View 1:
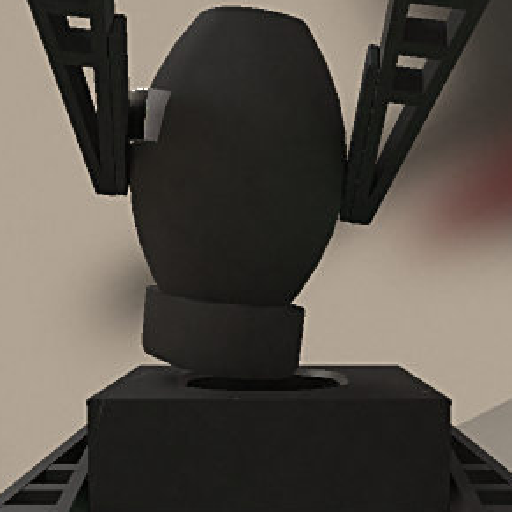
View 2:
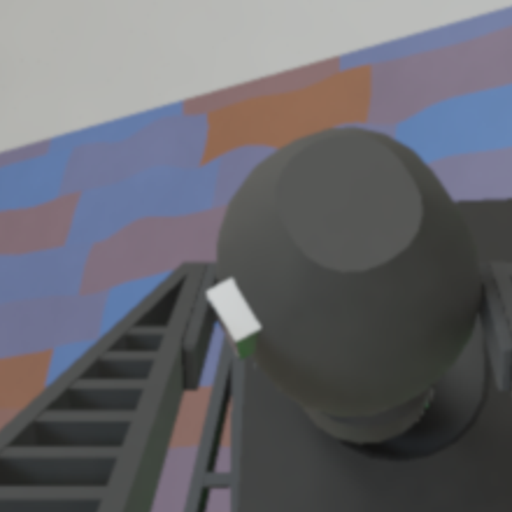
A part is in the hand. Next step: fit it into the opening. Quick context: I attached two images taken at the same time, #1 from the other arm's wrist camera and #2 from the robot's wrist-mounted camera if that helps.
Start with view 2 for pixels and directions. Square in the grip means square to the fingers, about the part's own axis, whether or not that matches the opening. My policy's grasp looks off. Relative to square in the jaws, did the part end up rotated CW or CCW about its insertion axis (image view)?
CCW

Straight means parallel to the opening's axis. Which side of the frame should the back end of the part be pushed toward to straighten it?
Left

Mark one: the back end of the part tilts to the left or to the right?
right

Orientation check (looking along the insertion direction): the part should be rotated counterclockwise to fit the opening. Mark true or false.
False

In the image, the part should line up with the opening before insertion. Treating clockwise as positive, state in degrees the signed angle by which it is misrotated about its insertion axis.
-31°

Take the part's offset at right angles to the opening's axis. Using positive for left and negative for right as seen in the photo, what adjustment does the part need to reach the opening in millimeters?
-7 mm

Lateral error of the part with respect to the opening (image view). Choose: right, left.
Left

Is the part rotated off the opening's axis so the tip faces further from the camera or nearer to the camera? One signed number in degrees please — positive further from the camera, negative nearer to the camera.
5
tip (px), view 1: (217, 361)
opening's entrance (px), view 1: (263, 378)
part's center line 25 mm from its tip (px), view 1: (234, 201)
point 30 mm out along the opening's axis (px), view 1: (262, 187)
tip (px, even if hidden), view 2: (348, 349)
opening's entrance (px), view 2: (399, 343)
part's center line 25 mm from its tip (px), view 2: (348, 288)
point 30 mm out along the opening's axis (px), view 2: (381, 254)
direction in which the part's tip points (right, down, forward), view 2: [-0.02, 0.38, 0.93]
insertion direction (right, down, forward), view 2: [0.10, 0.44, 0.89]
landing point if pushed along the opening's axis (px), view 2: (350, 356)
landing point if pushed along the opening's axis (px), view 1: (217, 379)
